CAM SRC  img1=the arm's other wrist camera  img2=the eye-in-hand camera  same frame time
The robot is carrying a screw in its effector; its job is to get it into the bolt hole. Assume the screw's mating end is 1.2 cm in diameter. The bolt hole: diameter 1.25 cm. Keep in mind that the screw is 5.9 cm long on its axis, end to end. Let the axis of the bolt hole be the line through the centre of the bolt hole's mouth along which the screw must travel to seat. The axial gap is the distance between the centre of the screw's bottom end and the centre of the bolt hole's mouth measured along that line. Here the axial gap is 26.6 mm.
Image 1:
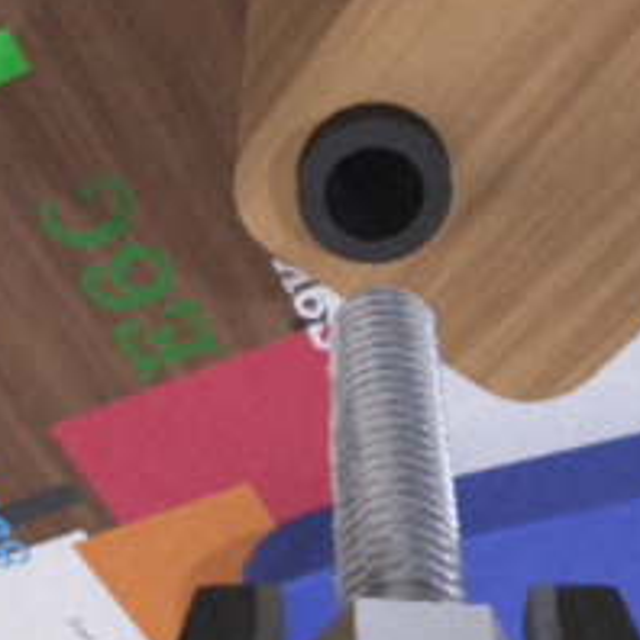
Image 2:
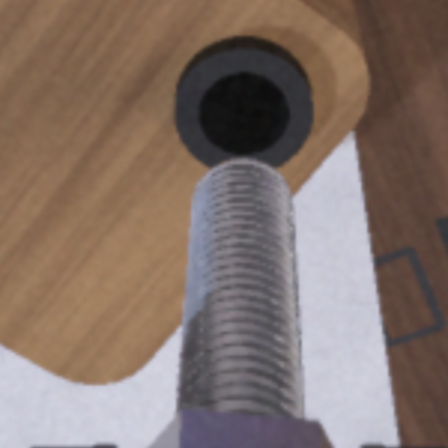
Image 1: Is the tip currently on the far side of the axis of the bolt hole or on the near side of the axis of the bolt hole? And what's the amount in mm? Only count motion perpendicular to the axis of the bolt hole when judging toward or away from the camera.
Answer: Far side, 1 mm
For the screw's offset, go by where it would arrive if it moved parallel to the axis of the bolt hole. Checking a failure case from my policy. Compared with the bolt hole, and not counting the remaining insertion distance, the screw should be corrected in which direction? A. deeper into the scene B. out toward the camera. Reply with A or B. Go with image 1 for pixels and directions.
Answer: B
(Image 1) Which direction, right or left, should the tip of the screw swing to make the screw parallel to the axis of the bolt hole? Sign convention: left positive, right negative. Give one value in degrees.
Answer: 0
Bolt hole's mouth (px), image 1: (374, 195)
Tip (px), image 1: (382, 329)
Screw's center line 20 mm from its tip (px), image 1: (389, 445)
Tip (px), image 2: (243, 201)
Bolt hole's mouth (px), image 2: (243, 114)
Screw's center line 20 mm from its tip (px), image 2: (241, 294)
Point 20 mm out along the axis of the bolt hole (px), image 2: (244, 185)
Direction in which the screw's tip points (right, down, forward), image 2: [0.01, -0.53, 0.85]
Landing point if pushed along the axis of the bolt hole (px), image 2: (243, 104)
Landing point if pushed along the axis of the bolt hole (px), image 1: (374, 206)
